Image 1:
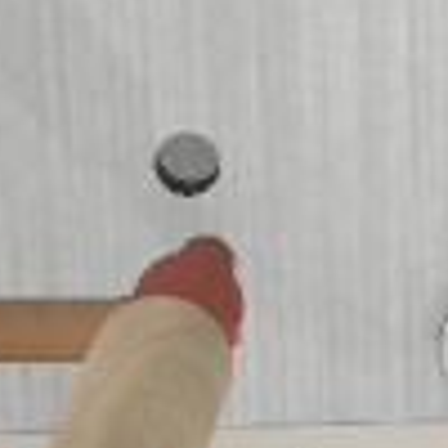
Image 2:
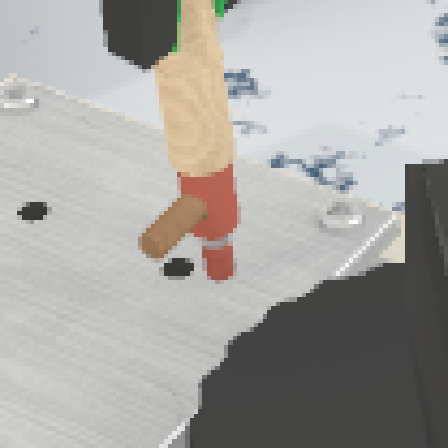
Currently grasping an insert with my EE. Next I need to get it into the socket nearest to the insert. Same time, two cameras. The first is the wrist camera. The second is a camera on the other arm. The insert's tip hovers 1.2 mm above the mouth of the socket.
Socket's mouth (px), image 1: [187, 164]
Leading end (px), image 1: [207, 261]
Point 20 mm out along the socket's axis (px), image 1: [168, 264]
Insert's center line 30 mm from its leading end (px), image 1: [133, 434]
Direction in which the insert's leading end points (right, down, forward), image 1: [0.09, -0.41, 0.91]
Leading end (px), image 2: [220, 271]
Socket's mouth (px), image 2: [178, 268]
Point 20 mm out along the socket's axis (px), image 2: [165, 137]
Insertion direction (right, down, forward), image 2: [0.05, 0.90, 0.44]
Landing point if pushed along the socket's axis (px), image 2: [221, 279]
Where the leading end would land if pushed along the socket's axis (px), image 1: [208, 255]
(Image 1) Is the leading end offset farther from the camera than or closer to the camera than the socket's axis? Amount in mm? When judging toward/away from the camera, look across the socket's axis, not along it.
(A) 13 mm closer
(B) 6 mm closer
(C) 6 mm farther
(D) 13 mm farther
C
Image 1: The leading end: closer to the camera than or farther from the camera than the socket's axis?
Farther
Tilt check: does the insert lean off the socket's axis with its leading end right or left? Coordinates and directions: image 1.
Right
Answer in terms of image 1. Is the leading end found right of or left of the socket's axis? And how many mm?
Right, 2 mm
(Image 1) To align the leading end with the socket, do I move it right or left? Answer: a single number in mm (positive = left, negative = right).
+2
